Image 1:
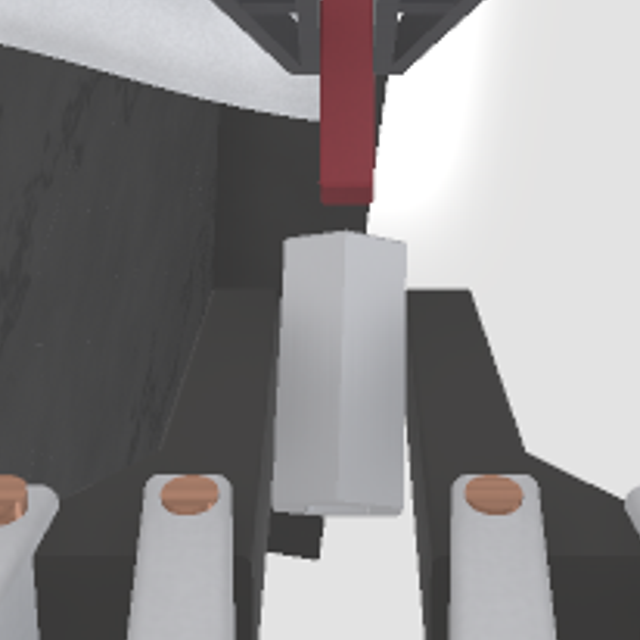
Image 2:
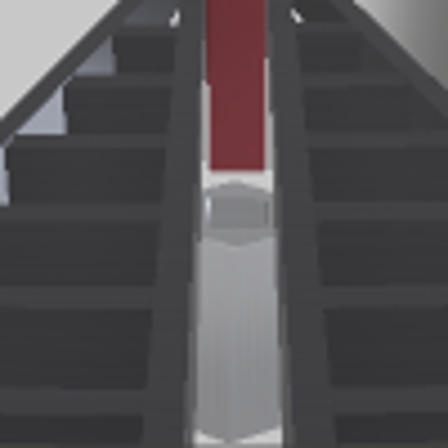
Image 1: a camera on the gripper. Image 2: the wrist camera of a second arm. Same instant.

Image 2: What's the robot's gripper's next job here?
It's lined up and straight, so guide it straight on.
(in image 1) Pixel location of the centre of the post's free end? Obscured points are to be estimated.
(347, 195)
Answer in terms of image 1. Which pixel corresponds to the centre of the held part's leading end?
(345, 249)
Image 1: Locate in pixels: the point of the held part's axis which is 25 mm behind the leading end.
(338, 482)
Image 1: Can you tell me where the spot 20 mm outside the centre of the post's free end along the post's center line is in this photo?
(347, 369)
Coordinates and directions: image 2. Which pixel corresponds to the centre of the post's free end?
(237, 161)
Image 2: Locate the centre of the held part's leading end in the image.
(236, 212)
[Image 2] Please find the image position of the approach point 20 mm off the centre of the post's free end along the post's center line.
(238, 312)
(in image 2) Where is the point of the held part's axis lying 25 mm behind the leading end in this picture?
(230, 387)
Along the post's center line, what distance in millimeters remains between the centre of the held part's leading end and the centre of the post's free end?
6.5 mm
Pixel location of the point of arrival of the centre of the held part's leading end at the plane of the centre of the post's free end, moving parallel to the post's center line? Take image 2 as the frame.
(235, 161)
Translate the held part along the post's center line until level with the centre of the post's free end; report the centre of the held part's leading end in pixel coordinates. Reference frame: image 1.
(345, 195)
